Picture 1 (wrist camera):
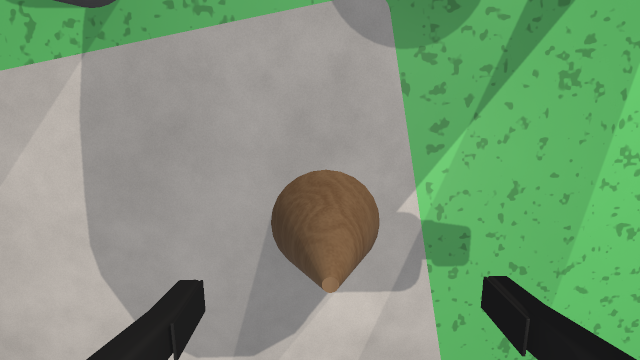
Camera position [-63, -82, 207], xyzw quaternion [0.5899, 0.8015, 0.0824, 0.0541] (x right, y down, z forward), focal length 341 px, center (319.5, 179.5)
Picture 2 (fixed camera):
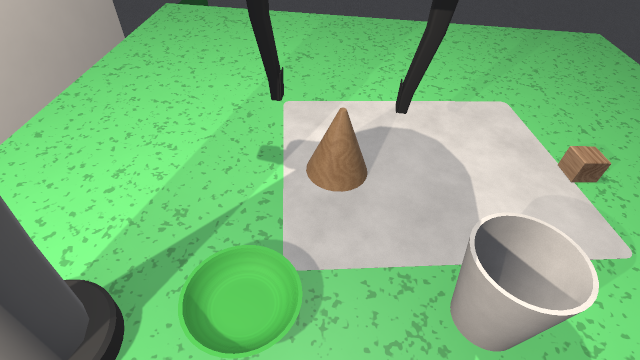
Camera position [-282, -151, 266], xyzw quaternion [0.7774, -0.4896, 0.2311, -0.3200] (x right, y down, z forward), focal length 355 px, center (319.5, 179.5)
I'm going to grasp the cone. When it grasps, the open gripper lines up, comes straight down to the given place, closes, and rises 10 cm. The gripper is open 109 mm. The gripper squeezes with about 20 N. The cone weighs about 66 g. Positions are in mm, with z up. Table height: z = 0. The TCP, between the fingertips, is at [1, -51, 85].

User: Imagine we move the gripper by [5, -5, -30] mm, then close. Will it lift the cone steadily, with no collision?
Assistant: Yes.

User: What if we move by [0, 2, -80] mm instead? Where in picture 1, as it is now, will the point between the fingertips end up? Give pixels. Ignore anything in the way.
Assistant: [336, 227]

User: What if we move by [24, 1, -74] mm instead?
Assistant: [323, 265]

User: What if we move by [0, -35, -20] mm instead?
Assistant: [264, 248]
